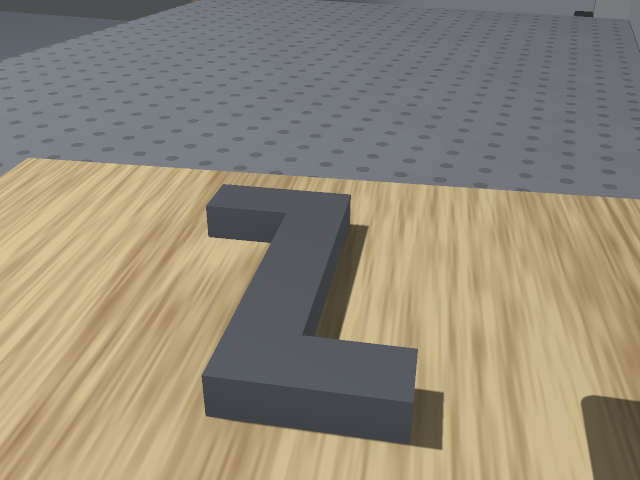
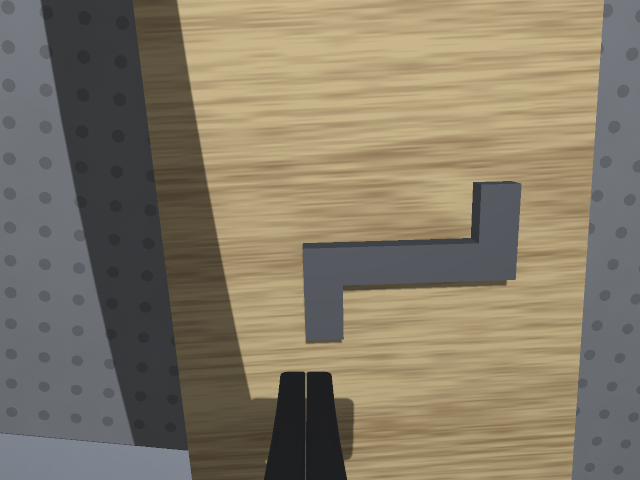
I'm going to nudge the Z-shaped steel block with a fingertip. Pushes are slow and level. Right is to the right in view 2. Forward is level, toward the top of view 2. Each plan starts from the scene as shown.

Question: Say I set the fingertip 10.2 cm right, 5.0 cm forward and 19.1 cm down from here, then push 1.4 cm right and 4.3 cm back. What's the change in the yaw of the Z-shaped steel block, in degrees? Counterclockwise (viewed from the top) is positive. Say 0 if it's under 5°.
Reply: -14

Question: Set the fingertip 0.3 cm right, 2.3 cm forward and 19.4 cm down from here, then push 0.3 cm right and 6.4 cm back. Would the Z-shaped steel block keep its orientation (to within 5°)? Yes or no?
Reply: No

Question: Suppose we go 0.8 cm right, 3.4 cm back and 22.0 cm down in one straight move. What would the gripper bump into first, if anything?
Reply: The Z-shaped steel block
